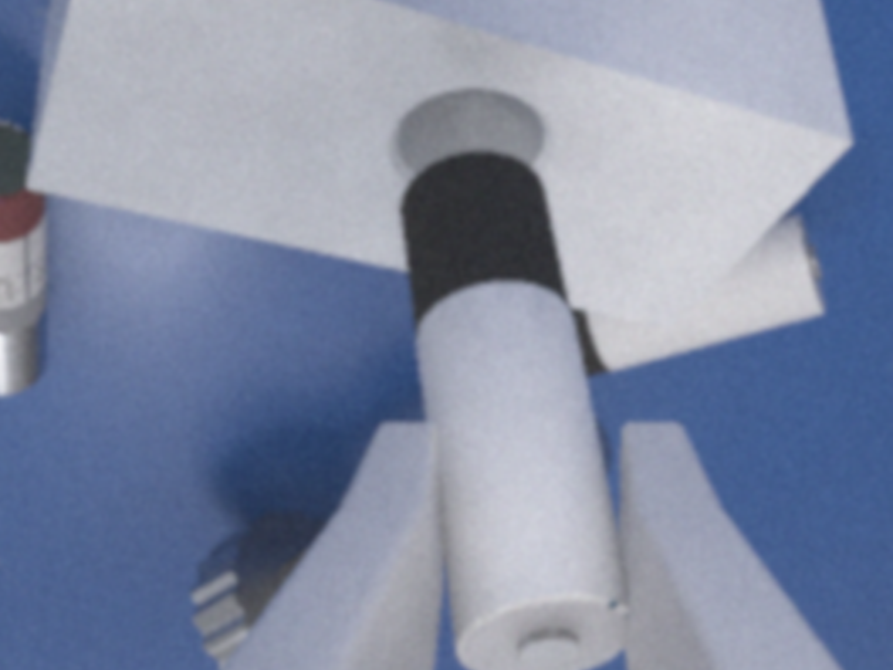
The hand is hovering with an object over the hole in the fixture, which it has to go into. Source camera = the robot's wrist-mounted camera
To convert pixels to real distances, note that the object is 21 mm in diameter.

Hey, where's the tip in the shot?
[473, 204]
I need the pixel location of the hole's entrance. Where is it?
[471, 148]
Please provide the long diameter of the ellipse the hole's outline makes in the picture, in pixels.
149
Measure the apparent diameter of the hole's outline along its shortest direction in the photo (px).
100
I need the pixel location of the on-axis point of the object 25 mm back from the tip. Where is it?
[496, 339]
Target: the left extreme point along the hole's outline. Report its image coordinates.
[397, 152]
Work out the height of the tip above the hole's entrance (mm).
13.6
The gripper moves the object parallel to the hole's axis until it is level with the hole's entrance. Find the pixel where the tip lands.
[468, 130]
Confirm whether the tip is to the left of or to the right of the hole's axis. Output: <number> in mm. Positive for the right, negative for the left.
-0.3
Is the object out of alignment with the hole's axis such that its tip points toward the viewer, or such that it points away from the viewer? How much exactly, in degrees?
6° away
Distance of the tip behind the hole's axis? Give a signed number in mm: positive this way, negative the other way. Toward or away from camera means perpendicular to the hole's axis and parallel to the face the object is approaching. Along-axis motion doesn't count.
-3.8
